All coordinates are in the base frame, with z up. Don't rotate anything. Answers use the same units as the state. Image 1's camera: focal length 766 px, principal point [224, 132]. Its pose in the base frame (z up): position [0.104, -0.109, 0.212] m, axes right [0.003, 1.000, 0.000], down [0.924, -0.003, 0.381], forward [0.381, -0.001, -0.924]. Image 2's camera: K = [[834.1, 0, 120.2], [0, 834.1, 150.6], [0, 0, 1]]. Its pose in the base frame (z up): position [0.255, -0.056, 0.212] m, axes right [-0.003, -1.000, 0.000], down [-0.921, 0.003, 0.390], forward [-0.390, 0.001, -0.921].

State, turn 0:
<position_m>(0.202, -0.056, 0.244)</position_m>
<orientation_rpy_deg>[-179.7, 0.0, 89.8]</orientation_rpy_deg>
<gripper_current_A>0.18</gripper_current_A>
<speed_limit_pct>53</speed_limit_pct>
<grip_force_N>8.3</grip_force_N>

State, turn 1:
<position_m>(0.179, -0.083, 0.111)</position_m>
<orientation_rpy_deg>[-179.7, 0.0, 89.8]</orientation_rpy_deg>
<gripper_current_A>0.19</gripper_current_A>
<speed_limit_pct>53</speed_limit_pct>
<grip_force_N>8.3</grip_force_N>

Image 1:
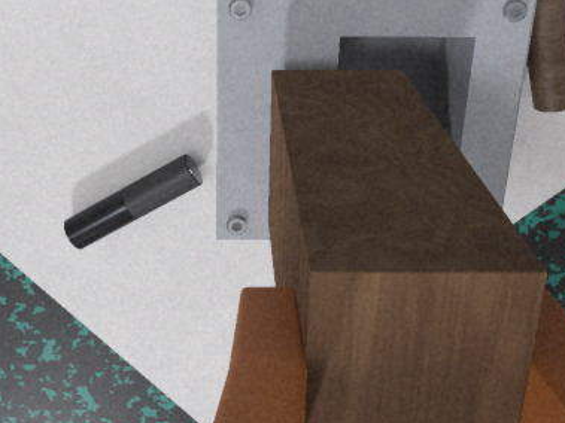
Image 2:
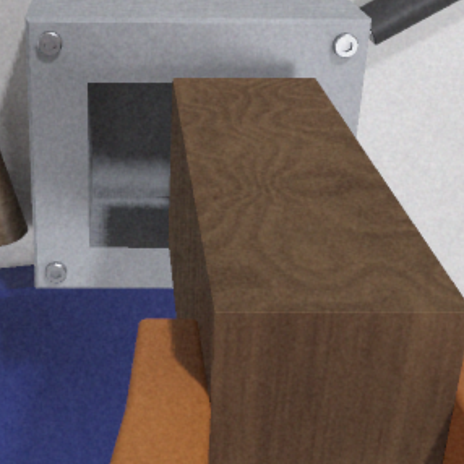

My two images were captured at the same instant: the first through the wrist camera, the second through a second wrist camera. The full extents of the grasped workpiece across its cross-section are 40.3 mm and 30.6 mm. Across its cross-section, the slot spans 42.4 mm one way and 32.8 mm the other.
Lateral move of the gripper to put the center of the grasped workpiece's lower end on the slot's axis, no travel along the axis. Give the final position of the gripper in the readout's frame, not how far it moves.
(0.174, -0.065, 0.111)
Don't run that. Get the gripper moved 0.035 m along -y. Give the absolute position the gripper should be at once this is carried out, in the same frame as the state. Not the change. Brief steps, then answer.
Now at (0.179, -0.083, 0.111)
Move by (0.000, -0.035, 0.000)
x: 0.179 + 0.000 = 0.179
y: -0.083 - 0.035 = -0.118
z: 0.111 + 0.000 = 0.111
So: (0.179, -0.118, 0.111)
